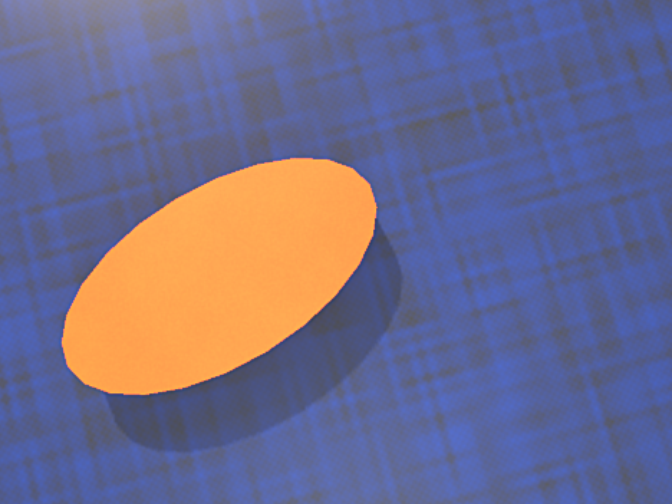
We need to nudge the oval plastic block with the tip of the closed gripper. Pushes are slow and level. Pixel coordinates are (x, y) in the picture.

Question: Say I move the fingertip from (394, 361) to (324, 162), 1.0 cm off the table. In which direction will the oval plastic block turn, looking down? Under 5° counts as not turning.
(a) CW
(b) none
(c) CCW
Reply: c

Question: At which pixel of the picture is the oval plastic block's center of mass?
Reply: (224, 274)

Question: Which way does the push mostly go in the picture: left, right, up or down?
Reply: up
